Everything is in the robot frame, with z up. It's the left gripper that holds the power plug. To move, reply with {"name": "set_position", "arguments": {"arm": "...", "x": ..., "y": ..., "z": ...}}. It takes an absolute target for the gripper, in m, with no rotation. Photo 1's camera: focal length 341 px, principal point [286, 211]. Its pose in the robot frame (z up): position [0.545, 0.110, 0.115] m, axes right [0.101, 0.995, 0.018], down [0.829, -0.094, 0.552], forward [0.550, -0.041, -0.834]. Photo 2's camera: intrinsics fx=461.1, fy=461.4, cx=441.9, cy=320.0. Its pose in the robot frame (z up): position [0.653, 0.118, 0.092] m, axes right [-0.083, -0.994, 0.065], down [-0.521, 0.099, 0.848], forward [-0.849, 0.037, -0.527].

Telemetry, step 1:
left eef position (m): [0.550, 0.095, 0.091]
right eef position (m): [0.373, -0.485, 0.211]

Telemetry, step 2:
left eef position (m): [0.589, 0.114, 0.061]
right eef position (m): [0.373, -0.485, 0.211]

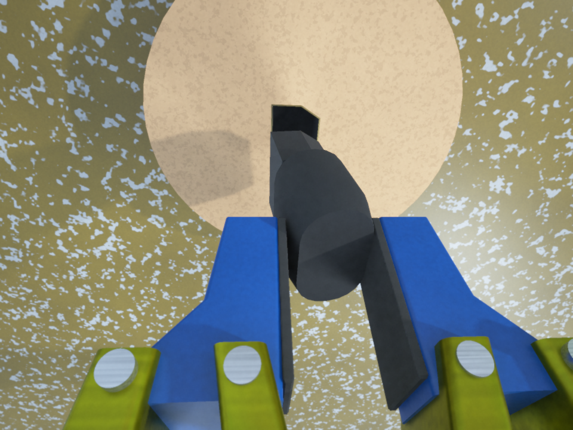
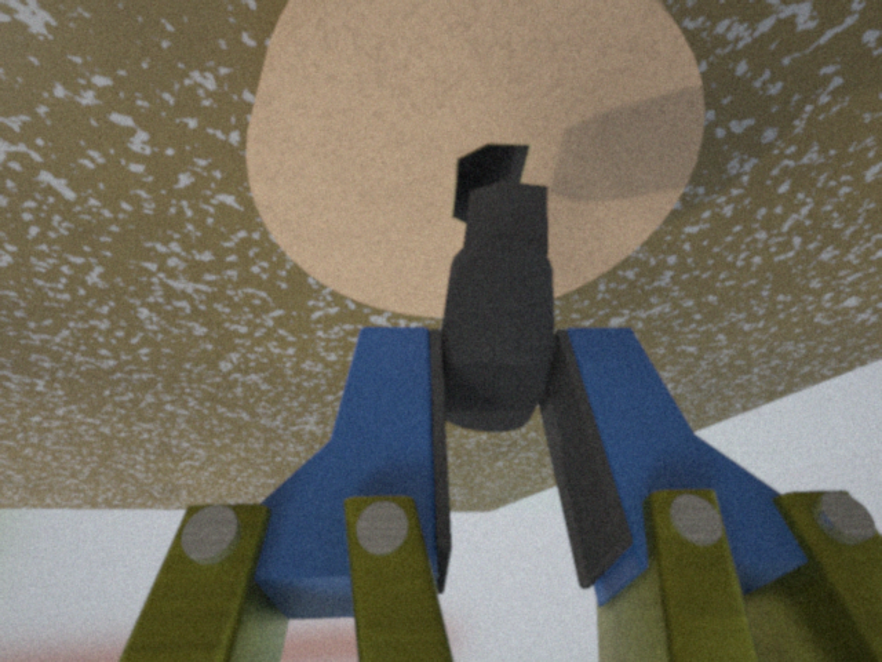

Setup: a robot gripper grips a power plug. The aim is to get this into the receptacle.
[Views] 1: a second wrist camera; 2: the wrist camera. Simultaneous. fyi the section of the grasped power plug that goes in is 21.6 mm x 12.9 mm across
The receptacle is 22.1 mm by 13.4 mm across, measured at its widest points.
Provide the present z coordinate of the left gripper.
0.061
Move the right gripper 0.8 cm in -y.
{"name": "set_position", "arguments": {"arm": "right", "x": 0.373, "y": -0.493, "z": 0.211}}
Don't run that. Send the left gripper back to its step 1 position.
{"name": "set_position", "arguments": {"arm": "left", "x": 0.550, "y": 0.095, "z": 0.091}}
